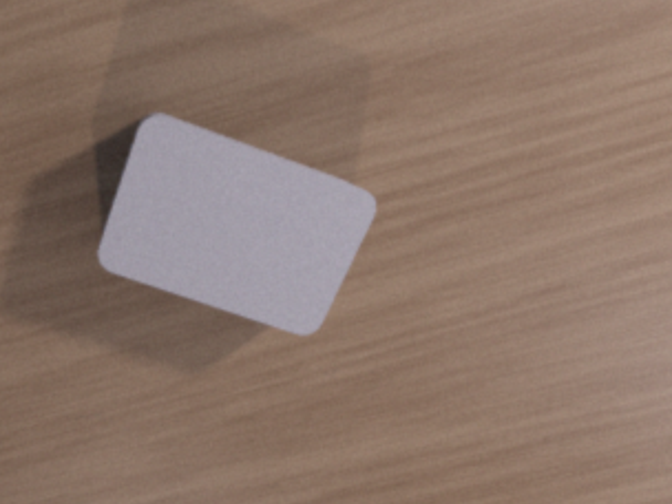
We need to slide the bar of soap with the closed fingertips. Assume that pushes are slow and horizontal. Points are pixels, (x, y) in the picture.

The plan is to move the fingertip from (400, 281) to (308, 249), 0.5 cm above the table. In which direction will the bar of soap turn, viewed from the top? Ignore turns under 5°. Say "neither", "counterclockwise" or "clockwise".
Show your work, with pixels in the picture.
In the picture, it goes mostly left.
The center of mass is at (230, 224). Projected to the push's height, it's at (227, 220).
The push's line passes through the center of mass.
Pushing left, through the center of mass, slides it with almost no turn.
Answer: neither
